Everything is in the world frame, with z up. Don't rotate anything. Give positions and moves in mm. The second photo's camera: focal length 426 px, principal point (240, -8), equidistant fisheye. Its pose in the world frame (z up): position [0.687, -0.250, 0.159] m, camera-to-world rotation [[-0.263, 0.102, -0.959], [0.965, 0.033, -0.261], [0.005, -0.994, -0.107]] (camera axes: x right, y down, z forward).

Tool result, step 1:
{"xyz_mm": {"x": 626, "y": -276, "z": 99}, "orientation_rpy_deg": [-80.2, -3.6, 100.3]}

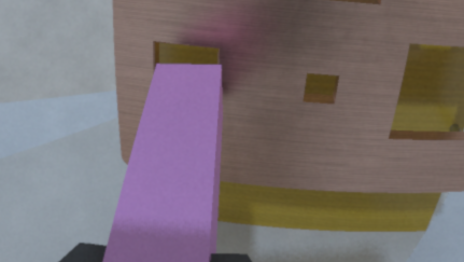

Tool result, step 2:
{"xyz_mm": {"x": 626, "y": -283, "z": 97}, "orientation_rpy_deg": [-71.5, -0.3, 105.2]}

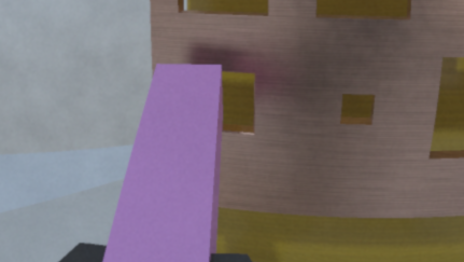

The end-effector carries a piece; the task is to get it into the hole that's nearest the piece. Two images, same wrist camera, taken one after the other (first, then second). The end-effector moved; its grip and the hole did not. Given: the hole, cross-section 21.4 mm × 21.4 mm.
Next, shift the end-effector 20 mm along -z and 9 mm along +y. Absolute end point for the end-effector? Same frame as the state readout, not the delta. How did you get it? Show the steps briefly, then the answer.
Now at {"x": 626, "y": -283, "z": 97}
Move by {"x": 0, "y": 9, "z": -20}
x: 626 + 0 = 626
y: -283 + 9 = -274
z: 97 - 20 = 77
Answer: {"x": 626, "y": -274, "z": 77}

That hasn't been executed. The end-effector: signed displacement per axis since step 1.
{"x": 0, "y": -7, "z": -2}
